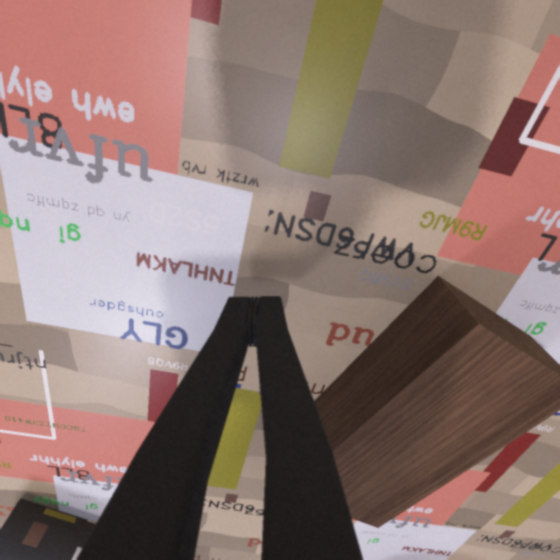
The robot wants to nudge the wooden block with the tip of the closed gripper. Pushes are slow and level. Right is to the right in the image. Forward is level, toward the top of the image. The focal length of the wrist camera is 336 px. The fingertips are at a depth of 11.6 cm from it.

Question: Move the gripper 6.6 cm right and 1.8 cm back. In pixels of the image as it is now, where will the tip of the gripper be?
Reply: [436, 348]

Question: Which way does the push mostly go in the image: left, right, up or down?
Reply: right

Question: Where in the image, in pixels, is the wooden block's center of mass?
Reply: [404, 416]

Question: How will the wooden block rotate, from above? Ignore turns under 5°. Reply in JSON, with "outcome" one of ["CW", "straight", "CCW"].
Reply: {"outcome": "CW"}

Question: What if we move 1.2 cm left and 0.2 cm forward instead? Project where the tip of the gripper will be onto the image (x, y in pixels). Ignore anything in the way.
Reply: [220, 303]

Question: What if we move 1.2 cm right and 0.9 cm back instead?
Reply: [288, 327]

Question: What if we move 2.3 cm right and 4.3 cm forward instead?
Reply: [331, 181]

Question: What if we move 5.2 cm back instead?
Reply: [259, 410]

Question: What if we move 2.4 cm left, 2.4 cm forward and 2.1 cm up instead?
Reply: [152, 276]
